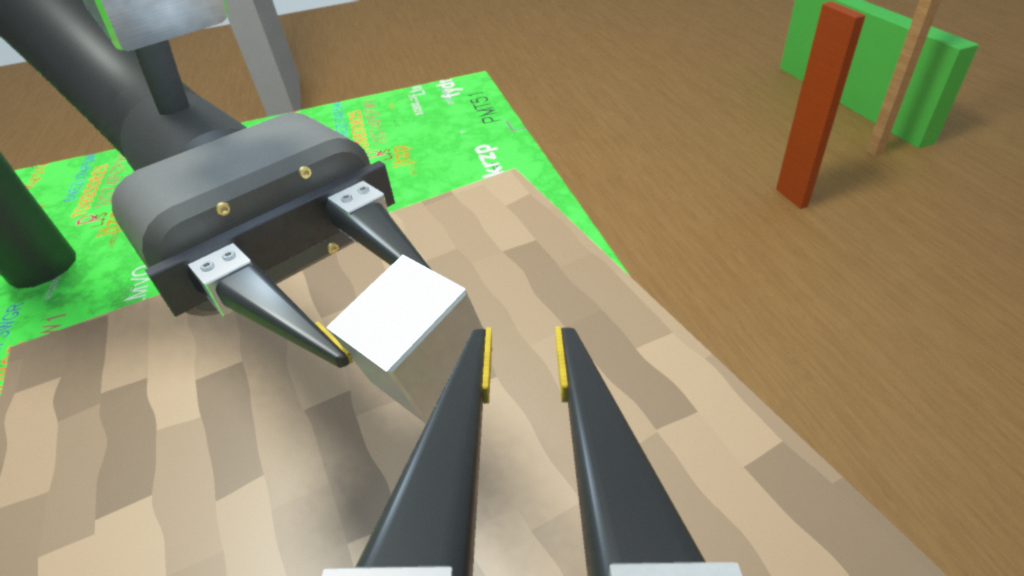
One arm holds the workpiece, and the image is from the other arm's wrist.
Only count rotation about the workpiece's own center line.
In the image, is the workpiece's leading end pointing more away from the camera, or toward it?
Toward
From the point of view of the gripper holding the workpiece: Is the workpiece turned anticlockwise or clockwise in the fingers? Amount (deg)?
Clockwise, 12°
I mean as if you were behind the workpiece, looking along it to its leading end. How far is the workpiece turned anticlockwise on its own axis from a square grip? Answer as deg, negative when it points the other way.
-12
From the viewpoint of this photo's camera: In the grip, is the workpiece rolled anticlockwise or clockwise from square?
Anticlockwise
